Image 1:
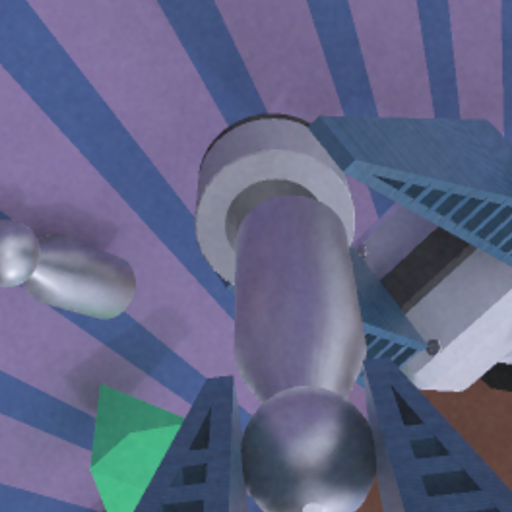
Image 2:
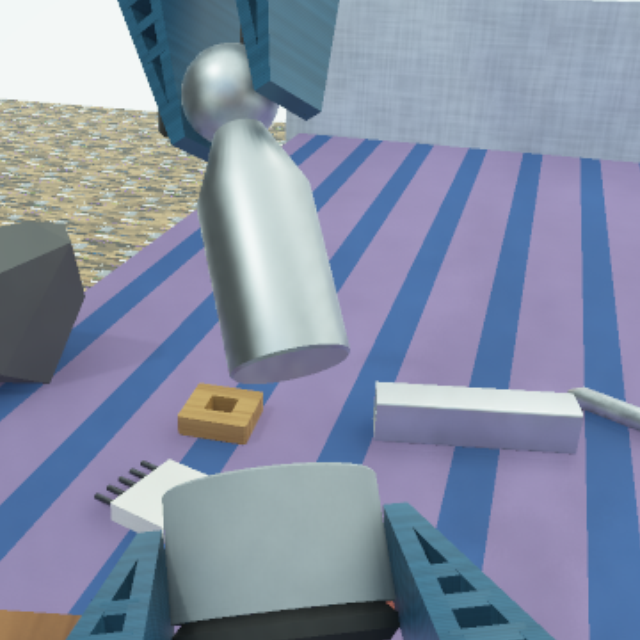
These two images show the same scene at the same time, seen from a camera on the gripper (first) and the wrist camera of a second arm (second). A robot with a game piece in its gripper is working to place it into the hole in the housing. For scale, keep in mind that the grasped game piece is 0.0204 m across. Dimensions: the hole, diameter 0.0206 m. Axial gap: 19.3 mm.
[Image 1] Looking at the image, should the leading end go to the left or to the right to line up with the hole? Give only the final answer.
left
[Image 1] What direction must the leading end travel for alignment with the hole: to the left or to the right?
left
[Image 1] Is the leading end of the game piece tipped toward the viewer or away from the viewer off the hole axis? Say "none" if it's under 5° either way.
toward
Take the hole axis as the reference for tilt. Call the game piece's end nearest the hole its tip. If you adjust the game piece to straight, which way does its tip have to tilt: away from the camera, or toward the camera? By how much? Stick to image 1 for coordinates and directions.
Away from the camera, 6 degrees
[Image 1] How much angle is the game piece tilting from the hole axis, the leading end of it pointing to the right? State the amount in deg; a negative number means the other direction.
1
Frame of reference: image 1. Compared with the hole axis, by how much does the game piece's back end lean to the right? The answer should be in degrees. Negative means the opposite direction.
-1
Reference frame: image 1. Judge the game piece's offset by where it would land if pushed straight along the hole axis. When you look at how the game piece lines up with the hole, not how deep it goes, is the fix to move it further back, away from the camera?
Yes
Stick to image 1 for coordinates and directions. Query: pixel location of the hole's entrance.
[275, 225]
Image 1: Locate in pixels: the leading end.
[291, 242]
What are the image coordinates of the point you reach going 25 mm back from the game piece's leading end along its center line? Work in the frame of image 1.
[298, 328]
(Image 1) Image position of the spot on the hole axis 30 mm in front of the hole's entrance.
[282, 300]
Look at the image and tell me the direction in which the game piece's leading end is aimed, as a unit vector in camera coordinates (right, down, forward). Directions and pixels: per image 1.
[-0.01, -0.48, 0.88]
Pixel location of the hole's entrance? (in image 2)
[268, 485]
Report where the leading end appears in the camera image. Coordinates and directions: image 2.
[290, 366]
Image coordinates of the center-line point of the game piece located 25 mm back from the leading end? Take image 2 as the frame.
[260, 229]
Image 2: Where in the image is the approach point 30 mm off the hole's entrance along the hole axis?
[247, 305]
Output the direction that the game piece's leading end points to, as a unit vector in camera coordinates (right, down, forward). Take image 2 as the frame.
[0.20, 0.94, -0.29]
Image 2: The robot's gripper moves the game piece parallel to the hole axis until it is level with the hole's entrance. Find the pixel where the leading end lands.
[306, 483]
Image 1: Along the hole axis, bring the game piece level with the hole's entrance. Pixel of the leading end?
[285, 198]
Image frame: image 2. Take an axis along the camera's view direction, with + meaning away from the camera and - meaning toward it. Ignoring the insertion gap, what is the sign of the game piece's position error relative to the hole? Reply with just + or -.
+
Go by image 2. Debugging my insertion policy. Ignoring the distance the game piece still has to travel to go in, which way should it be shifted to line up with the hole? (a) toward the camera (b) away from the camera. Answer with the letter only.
a
